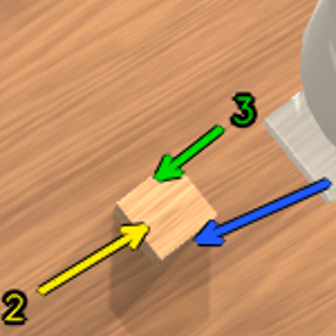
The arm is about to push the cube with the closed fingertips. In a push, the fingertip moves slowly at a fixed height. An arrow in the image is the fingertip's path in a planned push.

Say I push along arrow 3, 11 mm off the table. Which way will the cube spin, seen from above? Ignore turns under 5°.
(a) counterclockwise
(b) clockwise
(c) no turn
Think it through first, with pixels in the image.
The push goes from (219, 129) to (159, 176).
In the image, it goes mostly left.
The center of mass is at (164, 214).
The push's line passes above the center of mass.
Pushing left, above the center of mass, turns it counterclockwise.
Answer: a
